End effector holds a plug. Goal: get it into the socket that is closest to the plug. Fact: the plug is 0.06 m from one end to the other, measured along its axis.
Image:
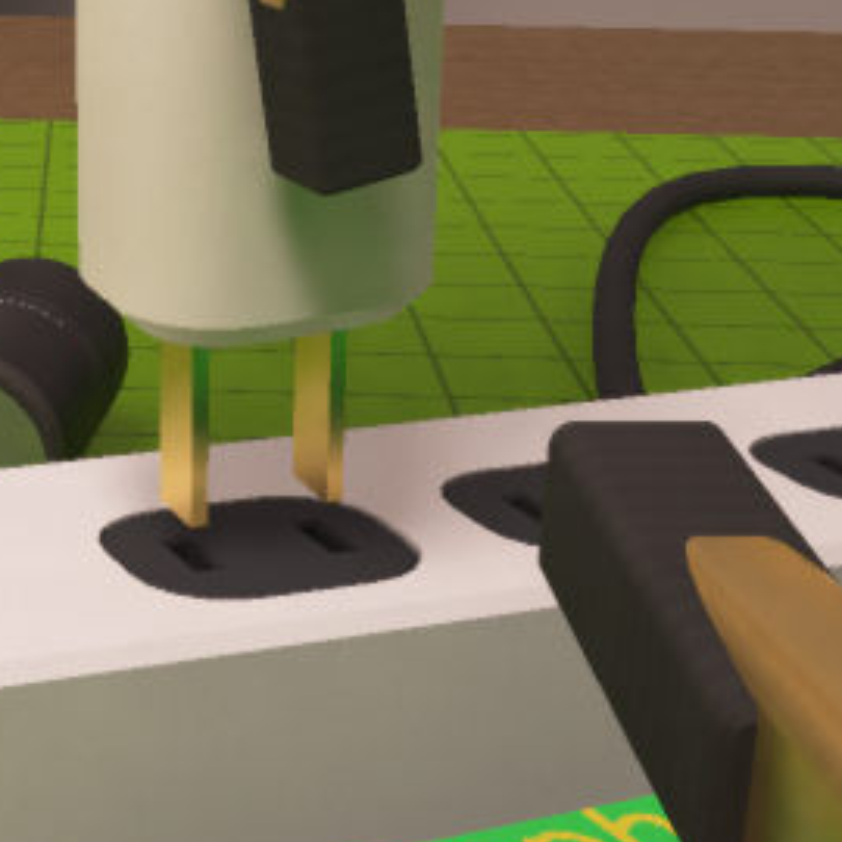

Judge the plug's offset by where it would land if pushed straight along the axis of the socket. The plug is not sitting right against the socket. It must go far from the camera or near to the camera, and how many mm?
Near to the camera, by 2 mm.

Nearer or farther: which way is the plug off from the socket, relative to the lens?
Farther

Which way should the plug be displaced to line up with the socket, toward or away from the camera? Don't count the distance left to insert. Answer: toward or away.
toward

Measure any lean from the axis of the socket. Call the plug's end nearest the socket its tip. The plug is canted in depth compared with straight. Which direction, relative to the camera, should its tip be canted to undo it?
Toward the camera

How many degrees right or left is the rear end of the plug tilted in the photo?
2° left.

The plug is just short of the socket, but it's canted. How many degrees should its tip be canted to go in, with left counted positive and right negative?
+2°

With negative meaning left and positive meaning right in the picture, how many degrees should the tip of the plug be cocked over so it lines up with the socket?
-2°

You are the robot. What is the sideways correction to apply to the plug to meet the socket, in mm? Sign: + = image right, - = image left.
+1 mm

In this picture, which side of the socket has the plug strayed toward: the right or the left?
It has strayed toward the left.
